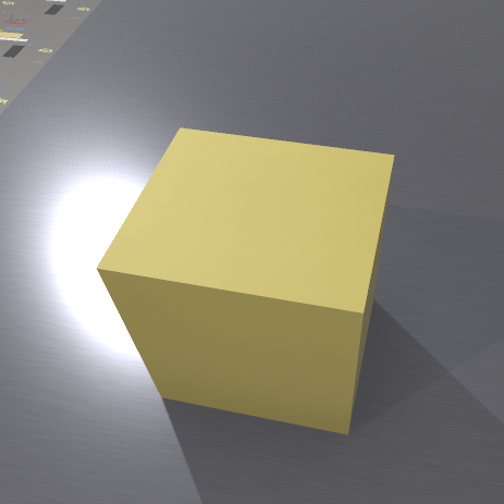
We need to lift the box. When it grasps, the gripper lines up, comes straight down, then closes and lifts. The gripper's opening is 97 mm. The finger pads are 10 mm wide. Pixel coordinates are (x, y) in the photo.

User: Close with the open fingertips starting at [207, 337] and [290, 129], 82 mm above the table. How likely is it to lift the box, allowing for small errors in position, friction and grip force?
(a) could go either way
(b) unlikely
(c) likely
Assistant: a
